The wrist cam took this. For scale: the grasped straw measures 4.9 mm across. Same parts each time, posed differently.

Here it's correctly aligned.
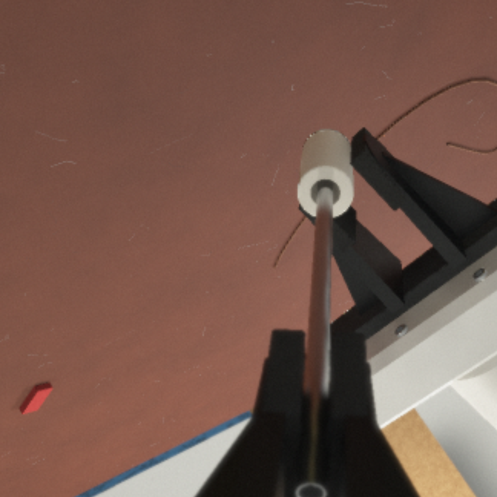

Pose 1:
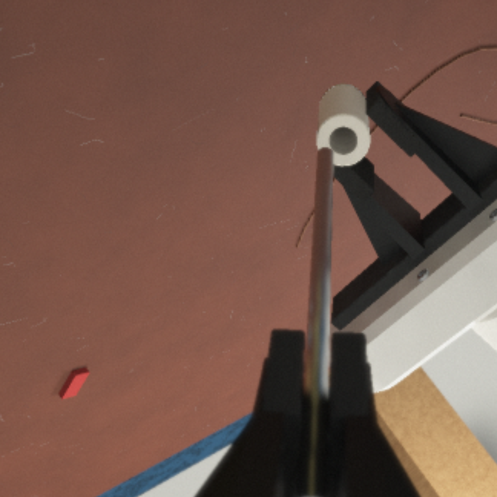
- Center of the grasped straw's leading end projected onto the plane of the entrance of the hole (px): (326, 129)

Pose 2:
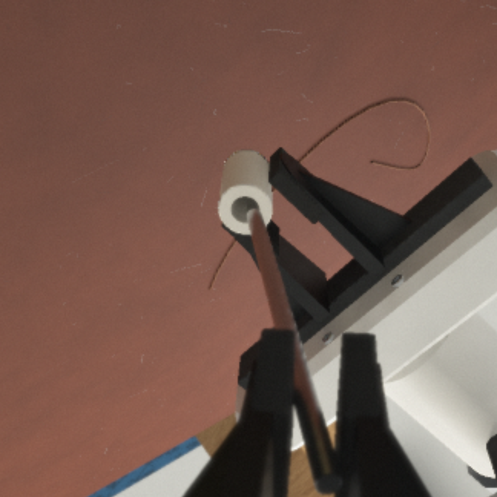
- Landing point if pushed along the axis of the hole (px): (254, 203)
